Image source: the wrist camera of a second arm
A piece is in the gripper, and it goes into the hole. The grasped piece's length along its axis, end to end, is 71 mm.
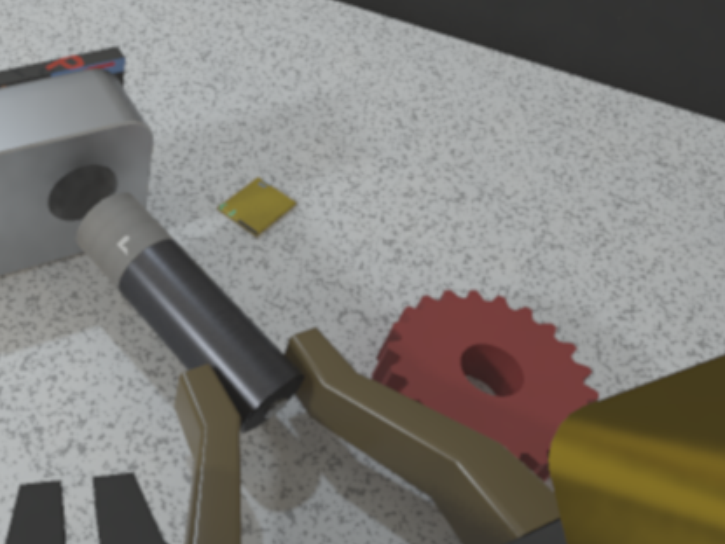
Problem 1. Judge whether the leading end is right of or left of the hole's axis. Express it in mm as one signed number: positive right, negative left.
2

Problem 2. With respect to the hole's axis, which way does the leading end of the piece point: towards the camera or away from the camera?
towards

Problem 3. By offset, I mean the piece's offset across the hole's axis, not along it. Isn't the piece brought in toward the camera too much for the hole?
No

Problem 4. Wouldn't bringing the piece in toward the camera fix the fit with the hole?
Yes

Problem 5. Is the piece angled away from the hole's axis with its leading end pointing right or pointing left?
left

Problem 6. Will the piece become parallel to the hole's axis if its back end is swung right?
no

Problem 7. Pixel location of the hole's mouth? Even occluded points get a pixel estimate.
[83, 193]

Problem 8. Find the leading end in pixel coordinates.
[105, 220]

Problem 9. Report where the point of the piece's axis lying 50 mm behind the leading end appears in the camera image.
[220, 346]

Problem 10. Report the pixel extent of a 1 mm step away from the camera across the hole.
2.3

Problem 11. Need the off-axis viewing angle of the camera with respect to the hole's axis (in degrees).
49°

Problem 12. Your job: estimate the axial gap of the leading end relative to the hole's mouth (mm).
9 mm

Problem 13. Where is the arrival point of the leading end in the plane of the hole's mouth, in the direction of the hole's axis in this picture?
[93, 198]

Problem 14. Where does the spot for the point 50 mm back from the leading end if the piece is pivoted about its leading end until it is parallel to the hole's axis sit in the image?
[182, 358]

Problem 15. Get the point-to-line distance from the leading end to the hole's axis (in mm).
5 mm
